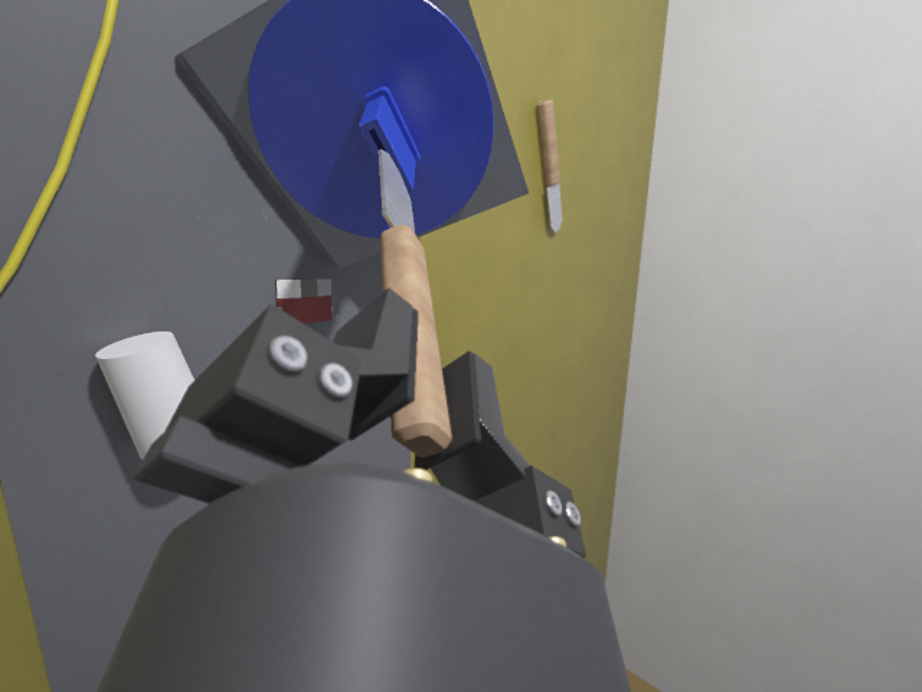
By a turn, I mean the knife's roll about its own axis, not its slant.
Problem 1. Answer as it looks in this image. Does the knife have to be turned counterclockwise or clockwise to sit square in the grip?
counterclockwise
